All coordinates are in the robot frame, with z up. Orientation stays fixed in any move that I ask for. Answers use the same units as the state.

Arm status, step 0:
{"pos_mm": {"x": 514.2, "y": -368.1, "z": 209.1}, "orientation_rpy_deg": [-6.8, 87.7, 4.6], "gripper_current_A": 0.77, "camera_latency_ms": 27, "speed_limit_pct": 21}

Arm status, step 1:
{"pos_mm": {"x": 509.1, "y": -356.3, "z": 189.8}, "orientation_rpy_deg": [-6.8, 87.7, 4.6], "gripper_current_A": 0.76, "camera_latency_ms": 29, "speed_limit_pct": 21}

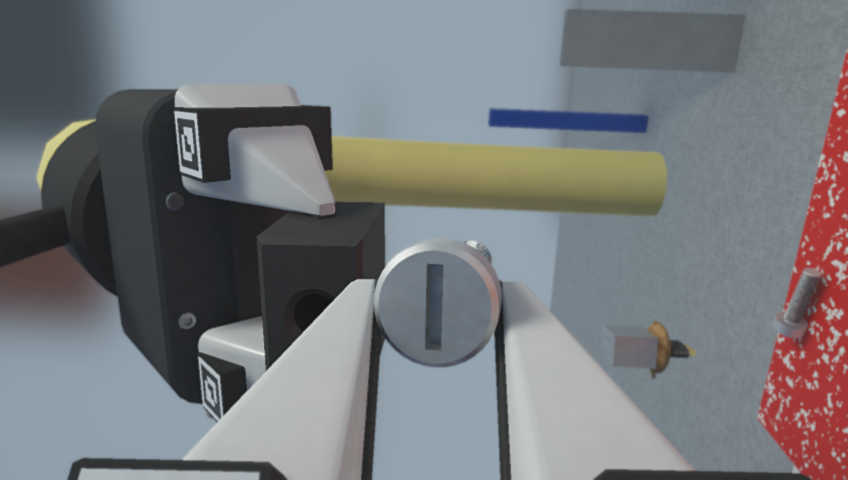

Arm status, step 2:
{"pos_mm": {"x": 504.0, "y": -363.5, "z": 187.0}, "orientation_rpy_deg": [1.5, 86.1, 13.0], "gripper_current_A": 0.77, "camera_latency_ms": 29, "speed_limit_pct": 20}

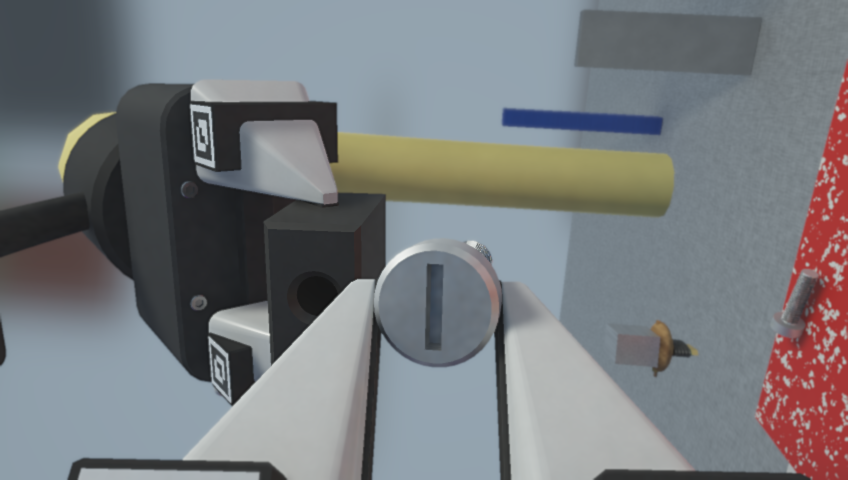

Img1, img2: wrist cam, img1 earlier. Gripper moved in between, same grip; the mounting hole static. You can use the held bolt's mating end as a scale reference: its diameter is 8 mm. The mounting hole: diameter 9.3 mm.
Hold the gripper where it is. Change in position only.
{"x": 0.0, "y": 0.0, "z": 0.0}
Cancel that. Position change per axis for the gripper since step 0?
{"x": -10.2, "y": 4.6, "z": -22.1}
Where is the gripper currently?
{"x": 504.0, "y": -363.5, "z": 187.0}
